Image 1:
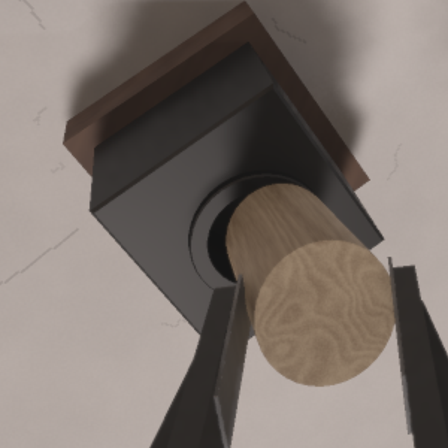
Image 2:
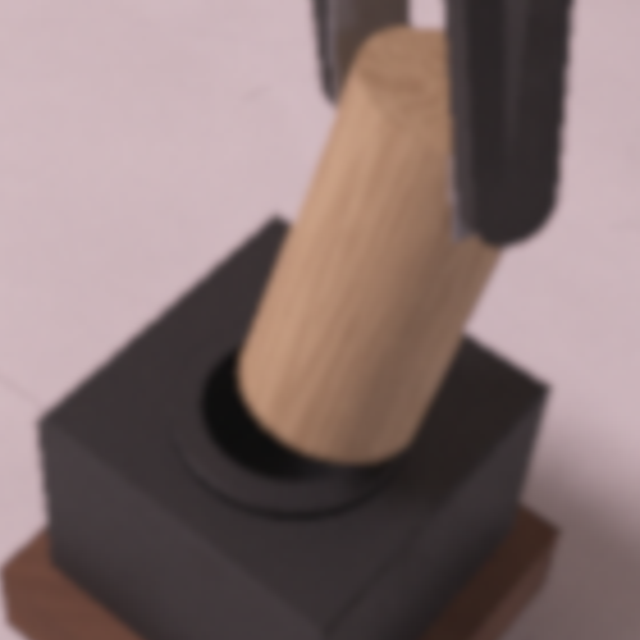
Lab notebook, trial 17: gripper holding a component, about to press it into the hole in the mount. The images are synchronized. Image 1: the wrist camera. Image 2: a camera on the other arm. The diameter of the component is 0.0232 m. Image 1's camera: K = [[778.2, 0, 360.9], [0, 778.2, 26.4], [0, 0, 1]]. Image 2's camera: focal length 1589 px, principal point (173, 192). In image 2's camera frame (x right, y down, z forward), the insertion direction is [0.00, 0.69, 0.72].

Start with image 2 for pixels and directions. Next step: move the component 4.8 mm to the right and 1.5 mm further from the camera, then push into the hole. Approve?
Not yet. That move goes the wrong way. Swing the component's tail end 12° to the left and 7° nearer to the camera, pivoting on its tip. Move the component 4.8 mm to the left and 1.5 mm further from the camera. Then guide it straight in.
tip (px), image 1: (279, 236)
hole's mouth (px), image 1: (260, 239)
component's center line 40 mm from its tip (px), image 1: (317, 297)
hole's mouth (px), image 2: (290, 405)
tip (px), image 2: (330, 387)
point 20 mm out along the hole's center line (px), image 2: (299, 306)
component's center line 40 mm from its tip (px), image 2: (436, 147)
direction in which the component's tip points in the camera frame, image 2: [-0.23, 0.74, 0.64]
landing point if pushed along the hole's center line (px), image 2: (326, 419)
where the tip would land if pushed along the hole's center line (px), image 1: (274, 222)
